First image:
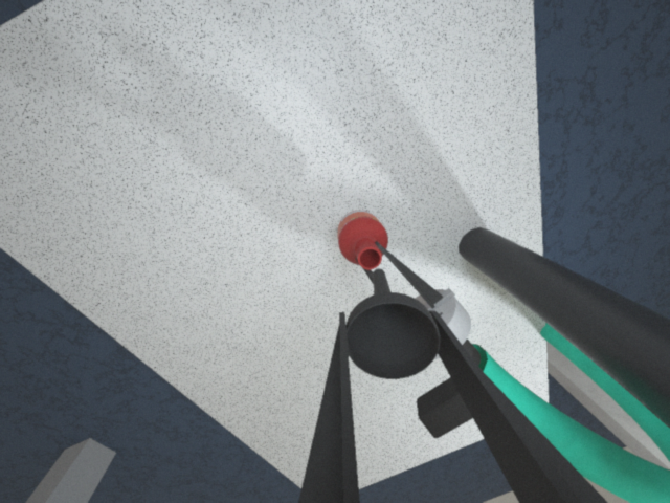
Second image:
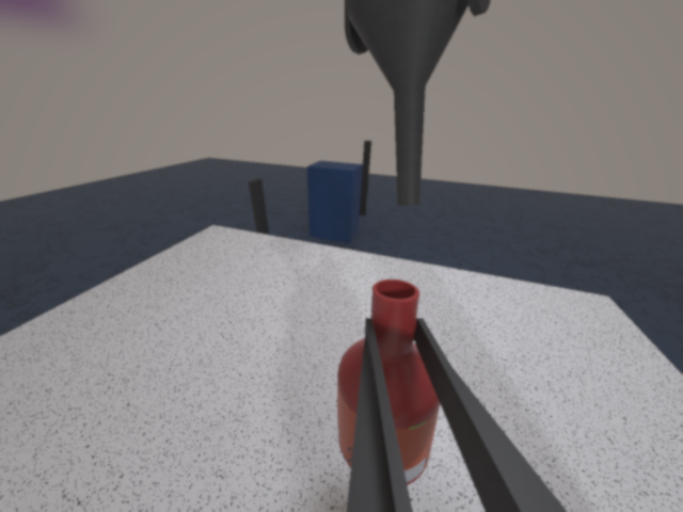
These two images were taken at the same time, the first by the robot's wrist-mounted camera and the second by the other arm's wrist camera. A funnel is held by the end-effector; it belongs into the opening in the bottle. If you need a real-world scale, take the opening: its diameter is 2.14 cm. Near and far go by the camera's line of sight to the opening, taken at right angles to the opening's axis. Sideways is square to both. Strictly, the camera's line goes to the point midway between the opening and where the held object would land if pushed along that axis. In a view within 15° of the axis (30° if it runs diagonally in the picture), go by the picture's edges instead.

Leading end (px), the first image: [378, 274]
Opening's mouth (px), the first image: [369, 258]
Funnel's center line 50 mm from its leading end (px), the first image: [384, 304]
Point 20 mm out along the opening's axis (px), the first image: [372, 265]
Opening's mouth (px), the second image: [395, 289]
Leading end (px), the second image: [408, 204]
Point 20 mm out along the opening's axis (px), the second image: [398, 255]
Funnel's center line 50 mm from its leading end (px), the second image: [409, 86]
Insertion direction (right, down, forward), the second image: [0.00, 0.93, 0.36]
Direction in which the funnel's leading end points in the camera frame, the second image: [0.07, 0.95, 0.30]
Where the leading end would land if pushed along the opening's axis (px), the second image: [400, 287]
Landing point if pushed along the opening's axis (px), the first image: [371, 256]

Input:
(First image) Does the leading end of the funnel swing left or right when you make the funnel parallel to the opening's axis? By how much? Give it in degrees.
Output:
Left, 5°

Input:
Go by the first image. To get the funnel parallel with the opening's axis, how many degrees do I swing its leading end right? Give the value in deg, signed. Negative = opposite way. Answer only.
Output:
-5

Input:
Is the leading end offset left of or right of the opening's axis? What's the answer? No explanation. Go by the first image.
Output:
Right

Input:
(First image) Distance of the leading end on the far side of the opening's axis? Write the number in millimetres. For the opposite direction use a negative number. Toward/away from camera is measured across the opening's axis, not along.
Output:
-2.2

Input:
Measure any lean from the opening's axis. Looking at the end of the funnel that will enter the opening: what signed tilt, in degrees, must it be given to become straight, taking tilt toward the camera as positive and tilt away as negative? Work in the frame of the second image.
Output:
-3°

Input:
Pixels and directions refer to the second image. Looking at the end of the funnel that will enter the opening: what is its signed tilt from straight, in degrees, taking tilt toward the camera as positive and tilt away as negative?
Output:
3°

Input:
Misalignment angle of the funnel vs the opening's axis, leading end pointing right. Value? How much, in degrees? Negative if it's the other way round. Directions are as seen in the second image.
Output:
5

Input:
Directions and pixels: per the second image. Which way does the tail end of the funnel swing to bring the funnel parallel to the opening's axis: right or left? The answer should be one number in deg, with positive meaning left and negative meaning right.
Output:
-5
